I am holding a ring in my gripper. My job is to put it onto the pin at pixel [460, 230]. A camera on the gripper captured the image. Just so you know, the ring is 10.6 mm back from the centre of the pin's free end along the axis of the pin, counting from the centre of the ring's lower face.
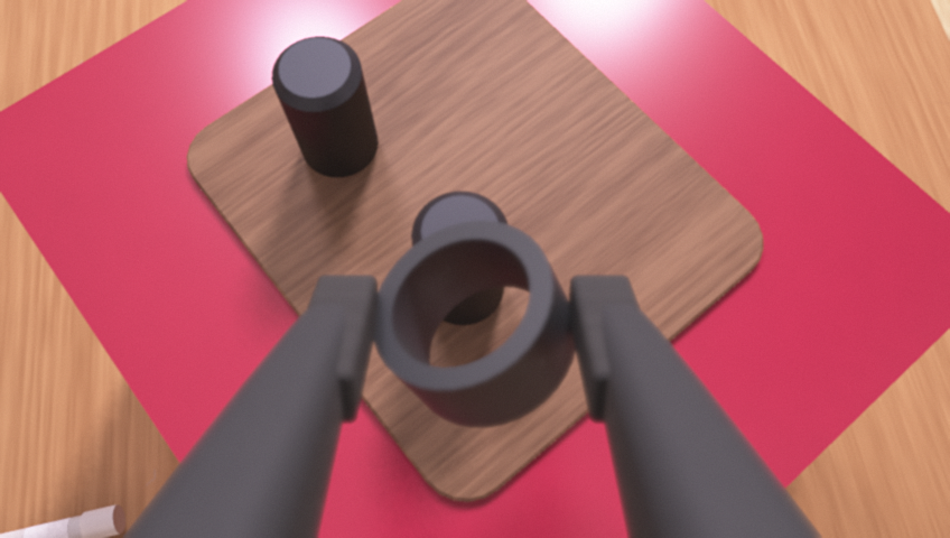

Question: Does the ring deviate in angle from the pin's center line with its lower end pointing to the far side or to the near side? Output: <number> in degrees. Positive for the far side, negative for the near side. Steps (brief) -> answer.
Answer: Lower end at (491,344)
10 mm back along its center line: (469,314)
If it were straight, that would be at (493,326)
The difference has a component of 14.2 px to the far side
At about 6.49 px/mm, that's 14.2 / 6.49 = 2.2 mm
Its rear end leans asin(2.2 / 10) = 13° that way, so its lower end points to the near side
Answer: -13

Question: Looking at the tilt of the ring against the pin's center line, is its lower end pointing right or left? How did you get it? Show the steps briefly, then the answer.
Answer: Lower end at (491,344)
10 mm back along its center line: (469,314)
If it were straight, that would be at (493,326)
The difference has a component of 23.5 px left
At about 6.76 px/mm, that's 23.5 / 6.76 = 3.5 mm
Its rear end leans asin(3.5 / 10) = 20° that way, so its lower end points right
Answer: Right

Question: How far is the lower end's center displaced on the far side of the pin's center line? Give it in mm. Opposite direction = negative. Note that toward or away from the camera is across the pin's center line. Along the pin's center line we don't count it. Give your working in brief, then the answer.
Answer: Lower end at (491,344), pin at (460,230)
Gap along the axis ≈ 10.6 mm
Pushed straight on, it lands at (490,360)
Its miss has a component of 129.9 px to the near side
Scale that way ≈ 5.3 px/mm
Offset = 129.9 / 5.3 = 24.5 mm
Answer: -24.5

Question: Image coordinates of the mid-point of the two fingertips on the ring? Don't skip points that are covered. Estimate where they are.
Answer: (473,296)

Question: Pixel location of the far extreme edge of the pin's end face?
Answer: (460,195)

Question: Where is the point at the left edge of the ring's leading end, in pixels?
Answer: (411,358)

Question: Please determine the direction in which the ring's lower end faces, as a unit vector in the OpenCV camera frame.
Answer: [0.35, 0.53, 0.77]
